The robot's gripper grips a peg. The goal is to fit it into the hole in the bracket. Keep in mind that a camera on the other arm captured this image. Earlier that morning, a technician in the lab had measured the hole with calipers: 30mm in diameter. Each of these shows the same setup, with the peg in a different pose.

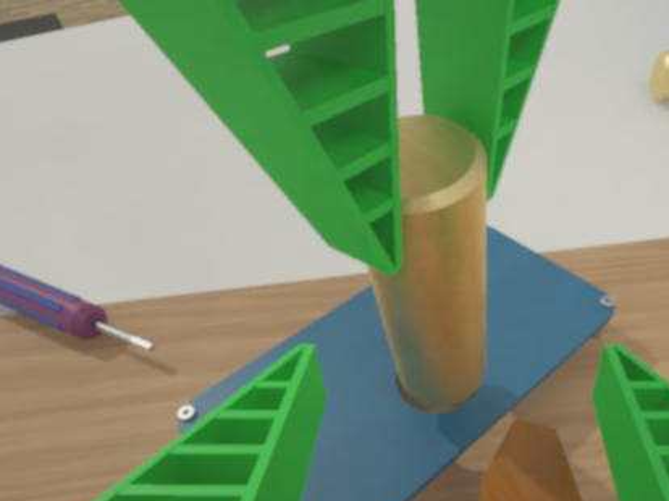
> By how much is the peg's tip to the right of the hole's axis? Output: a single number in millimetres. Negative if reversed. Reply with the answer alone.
1.8
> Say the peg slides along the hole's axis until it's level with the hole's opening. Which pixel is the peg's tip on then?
(443, 391)

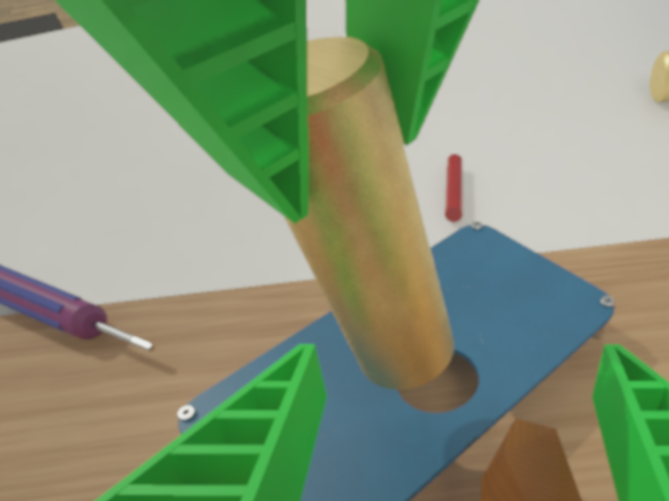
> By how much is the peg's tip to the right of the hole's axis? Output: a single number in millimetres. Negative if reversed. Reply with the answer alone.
-8.8
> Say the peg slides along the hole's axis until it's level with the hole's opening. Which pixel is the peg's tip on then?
(415, 404)

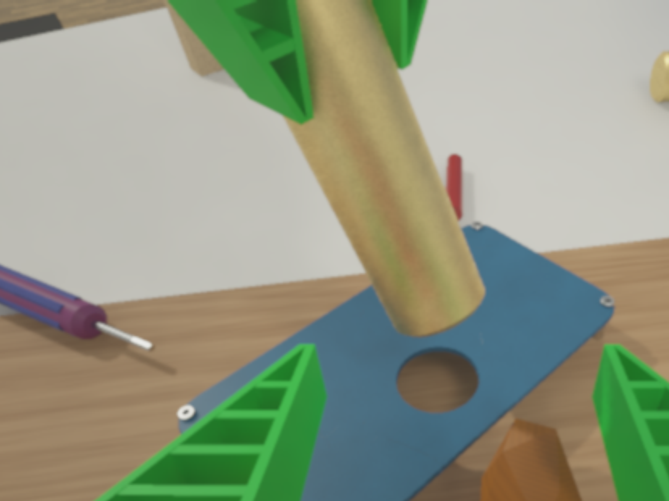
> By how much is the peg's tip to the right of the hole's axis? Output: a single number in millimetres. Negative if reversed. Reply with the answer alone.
2.5
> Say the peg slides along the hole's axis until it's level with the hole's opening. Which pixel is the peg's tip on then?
(445, 384)

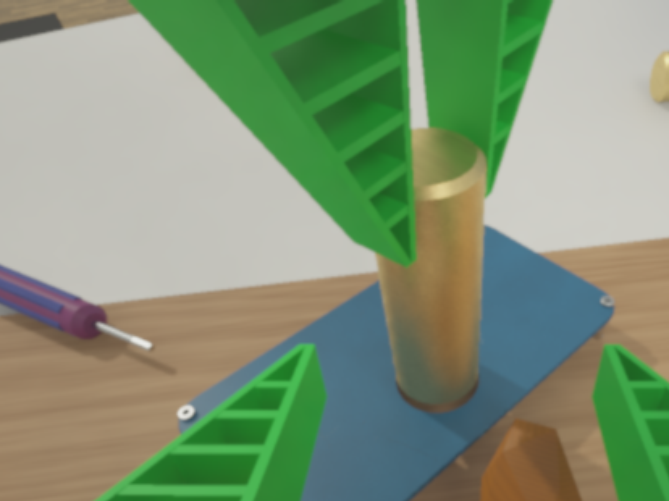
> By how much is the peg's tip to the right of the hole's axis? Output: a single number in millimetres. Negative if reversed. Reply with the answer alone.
0.0
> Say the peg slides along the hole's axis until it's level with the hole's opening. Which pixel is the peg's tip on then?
(437, 378)

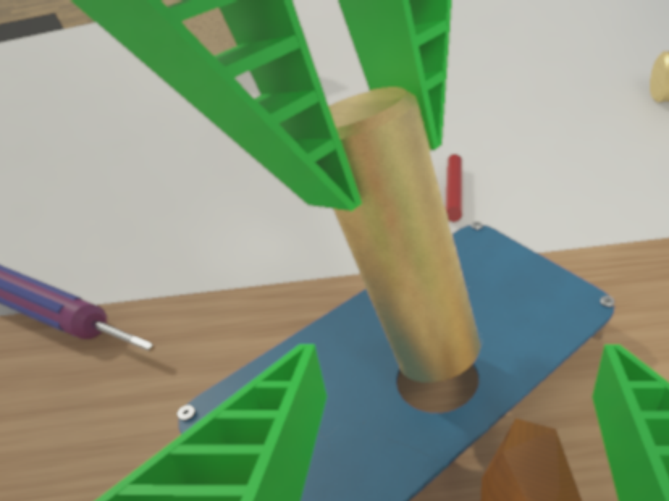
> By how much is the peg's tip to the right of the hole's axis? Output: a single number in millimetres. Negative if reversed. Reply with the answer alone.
1.5
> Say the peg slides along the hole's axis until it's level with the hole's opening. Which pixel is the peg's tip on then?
(441, 373)
